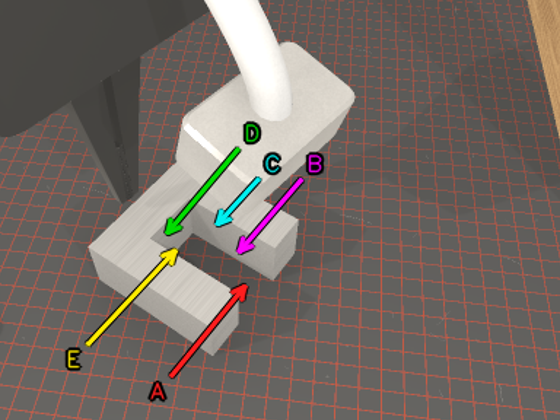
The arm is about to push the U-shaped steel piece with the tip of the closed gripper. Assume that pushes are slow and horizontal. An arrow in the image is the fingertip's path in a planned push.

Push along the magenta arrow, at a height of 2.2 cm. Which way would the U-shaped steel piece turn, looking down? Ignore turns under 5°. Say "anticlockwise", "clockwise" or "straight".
clockwise
